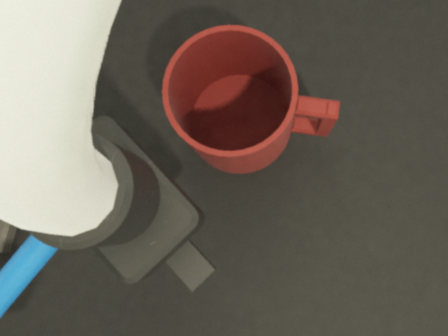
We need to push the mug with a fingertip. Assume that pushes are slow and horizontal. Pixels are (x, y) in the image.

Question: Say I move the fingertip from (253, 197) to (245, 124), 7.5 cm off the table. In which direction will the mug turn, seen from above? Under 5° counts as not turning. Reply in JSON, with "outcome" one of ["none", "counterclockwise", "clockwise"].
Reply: {"outcome": "none"}
